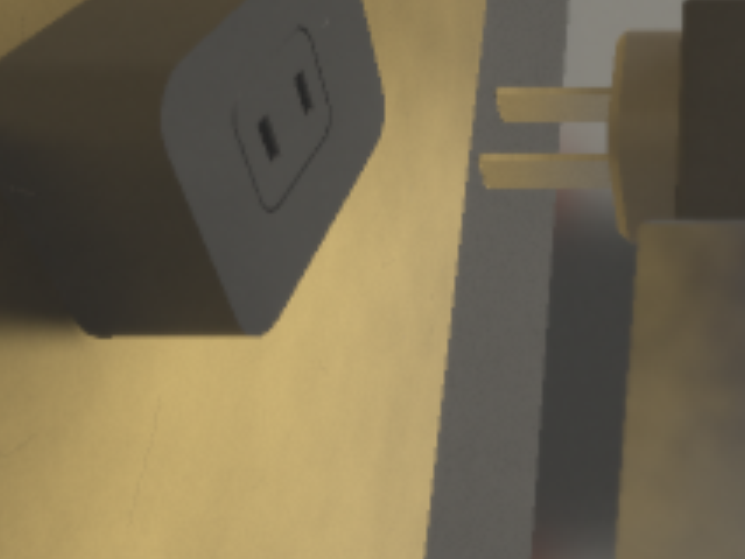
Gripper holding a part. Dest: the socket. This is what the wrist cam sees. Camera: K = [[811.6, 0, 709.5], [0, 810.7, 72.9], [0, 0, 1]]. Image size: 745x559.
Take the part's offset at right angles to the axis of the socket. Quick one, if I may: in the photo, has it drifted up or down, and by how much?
Down, 3.0 mm
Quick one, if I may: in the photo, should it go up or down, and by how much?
Up, 3.0 mm
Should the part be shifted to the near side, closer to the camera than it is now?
No
